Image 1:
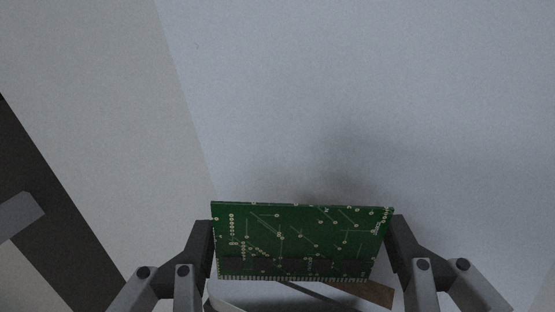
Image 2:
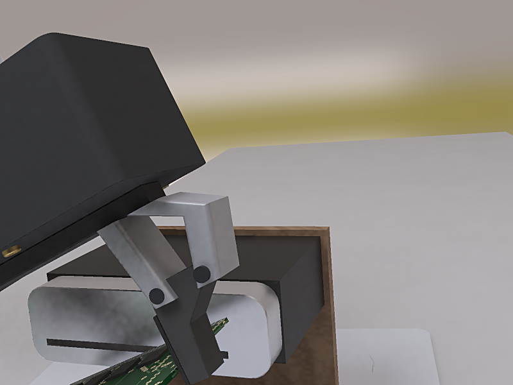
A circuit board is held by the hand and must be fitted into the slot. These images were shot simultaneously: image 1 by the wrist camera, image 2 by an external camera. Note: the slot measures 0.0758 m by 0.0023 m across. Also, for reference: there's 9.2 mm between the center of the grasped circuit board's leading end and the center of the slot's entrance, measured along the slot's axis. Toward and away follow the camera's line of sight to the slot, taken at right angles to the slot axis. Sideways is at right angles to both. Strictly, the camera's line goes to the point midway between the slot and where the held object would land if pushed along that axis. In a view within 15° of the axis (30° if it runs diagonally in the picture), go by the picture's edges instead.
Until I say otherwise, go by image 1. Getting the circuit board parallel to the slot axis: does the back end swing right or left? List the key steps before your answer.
Leading end at [293, 280]
50 mm back along its center line: [303, 209]
If it were straight, that would be at [296, 210]
The difference has a component of 6.3 px right
At about 2.44 px/mm, that's 6.3 / 2.44 = 2.6 mm
Its back end leans asin(2.6 / 50) = 3° that way, so its leading end points left
So: Left
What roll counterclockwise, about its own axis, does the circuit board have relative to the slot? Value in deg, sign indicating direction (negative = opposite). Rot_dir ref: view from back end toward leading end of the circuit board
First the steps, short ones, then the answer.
Across its leading end, its midline runs from [221, 278] to [363, 281]
Matched to the slot, that would run from [231, 253] to [363, 310]
So it's rolled about 25° counterclockwise
So: 25
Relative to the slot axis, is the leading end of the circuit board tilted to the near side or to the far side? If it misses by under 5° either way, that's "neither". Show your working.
If it were straight, the circuit board would be seen about 32° from end-on
It's seen about 33° from end-on
Its back end leans 33 - 32 = 1° to the far side, so its leading end points to the near side
So: neither
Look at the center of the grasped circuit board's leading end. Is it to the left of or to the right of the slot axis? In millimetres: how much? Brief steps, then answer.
Leading end at [293, 280], slot at [312, 293]
Gap along the axis ≈ 9.2 mm
Pushed straight in, it lands at [292, 290]
Its miss has a component of 20.1 px left
Scale that way ≈ 1.93 px/mm
Offset = 20.1 / 1.93 = 10.4 mm
So: 10.4 mm left
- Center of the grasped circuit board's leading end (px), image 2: [144, 354]
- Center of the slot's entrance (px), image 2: [132, 348]
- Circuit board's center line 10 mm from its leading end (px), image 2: [129, 367]
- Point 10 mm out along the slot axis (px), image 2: [119, 359]
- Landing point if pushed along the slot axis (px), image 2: [156, 343]
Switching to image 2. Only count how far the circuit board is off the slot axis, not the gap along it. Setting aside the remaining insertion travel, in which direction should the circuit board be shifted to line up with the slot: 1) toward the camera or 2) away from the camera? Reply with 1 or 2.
2
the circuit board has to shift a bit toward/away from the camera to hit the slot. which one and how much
away, 9.4 mm
